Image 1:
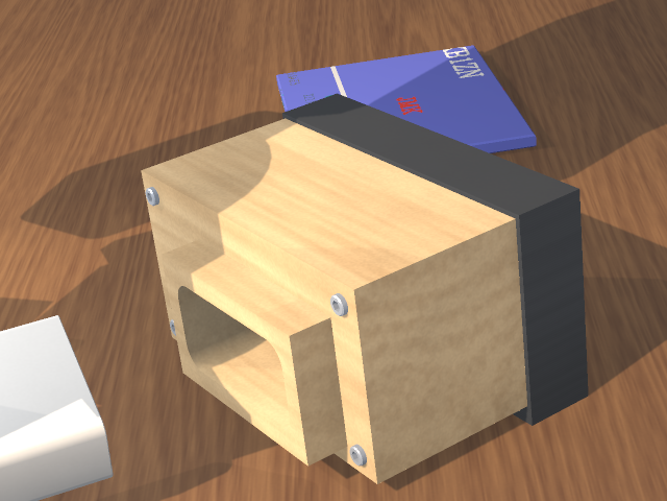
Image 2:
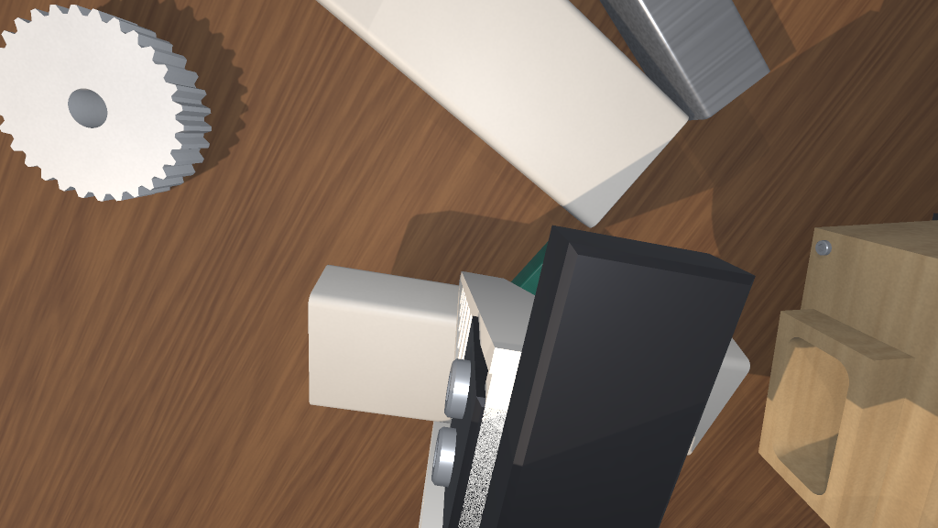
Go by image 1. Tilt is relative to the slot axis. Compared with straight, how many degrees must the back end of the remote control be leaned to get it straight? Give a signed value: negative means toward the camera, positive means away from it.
-11°
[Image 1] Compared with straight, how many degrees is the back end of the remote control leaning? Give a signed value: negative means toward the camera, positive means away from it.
+11°
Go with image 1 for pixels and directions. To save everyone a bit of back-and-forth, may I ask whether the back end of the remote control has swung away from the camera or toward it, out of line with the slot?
Away
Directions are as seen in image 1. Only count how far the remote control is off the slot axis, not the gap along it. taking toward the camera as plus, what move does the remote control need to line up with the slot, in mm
+9 mm
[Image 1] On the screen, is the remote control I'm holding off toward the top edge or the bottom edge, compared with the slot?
top
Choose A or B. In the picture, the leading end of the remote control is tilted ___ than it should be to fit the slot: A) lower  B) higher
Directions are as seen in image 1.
A
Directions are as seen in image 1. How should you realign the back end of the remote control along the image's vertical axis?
Tilt it down
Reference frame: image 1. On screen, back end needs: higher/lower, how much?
Lower, 7°
